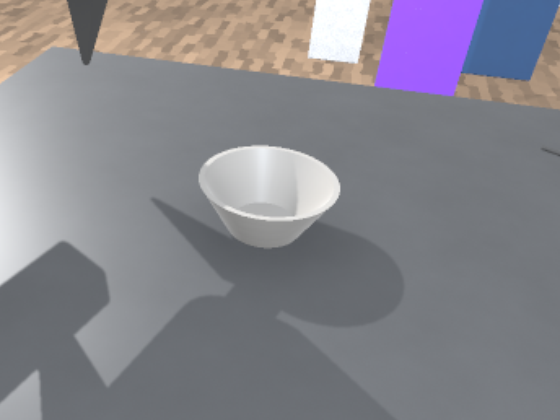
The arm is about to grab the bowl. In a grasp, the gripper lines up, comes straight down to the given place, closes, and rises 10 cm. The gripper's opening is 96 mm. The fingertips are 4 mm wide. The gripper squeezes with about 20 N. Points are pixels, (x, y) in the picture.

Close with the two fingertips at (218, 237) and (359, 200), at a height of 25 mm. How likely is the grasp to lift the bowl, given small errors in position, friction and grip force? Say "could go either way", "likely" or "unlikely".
could go either way
